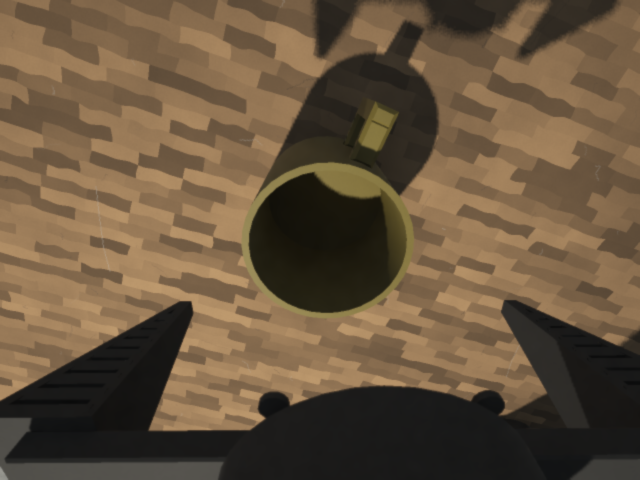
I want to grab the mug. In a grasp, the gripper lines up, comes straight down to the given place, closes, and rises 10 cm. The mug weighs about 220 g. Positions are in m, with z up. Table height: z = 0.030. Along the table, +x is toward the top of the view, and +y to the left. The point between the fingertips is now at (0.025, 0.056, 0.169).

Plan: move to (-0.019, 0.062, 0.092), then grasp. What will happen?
It slips out as the fingers close.
